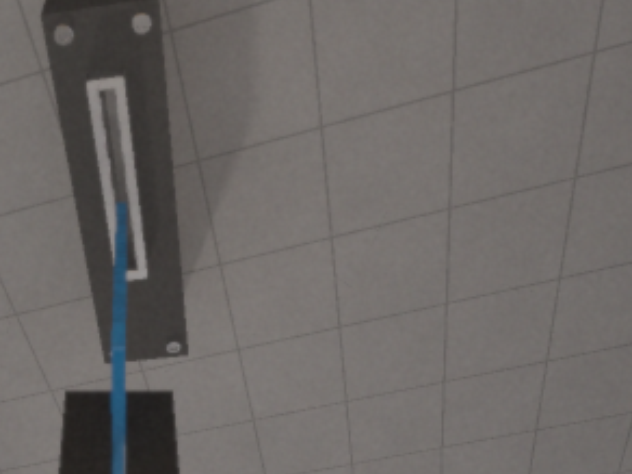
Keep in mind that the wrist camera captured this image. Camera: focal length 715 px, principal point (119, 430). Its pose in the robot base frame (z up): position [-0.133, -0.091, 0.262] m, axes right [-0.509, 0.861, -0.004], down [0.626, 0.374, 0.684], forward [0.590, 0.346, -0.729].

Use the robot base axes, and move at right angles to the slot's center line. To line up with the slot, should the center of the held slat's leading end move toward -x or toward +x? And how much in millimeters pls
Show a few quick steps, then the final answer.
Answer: Move to the right ≈ -0.7 mm, along [-0.51, 0.86, 0.00]
Move away from the viewer ≈ -19.6 mm, along [0.86, 0.51, 0.00]
x: -0.7 × -0.51 + -19.6 × 0.86 = -16.5 mm
Final answer: -x, 16.5 mm

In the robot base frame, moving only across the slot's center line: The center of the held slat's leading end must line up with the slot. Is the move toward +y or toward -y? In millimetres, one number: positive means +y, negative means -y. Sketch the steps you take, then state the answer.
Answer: Move to the right ≈ -0.7 mm, along [-0.51, 0.86, 0.00]
Move away from the viewer ≈ -19.6 mm, along [0.86, 0.51, 0.00]
y: -0.7 × 0.86 + -19.6 × 0.51 = -10.6 mm
Final answer: -10.6

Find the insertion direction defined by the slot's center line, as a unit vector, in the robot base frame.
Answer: [0.00, 0.00, -1.00]

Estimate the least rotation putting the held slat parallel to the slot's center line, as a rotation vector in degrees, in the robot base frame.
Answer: [0, 0, 0]

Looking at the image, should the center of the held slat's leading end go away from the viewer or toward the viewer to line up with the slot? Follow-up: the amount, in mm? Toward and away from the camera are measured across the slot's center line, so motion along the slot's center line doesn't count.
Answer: Toward, 19.6 mm

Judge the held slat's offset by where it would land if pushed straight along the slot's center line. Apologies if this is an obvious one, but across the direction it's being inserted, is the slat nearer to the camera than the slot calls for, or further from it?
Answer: further

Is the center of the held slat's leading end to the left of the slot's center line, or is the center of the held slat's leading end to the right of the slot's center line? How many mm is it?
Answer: Right, 0.7 mm

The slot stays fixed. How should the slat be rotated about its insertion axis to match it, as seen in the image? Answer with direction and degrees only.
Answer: counterclockwise 8 degrees
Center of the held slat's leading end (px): (121, 292)
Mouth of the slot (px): (119, 189)
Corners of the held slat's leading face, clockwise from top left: (116, 202), (127, 202), (125, 367), (116, 367)
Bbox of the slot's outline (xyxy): [98, 89, 137, 272]
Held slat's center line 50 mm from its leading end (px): (119, 400)
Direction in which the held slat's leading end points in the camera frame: [0.01, -0.69, 0.73]
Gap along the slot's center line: 28.3 mm
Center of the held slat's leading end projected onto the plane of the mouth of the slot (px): (121, 246)
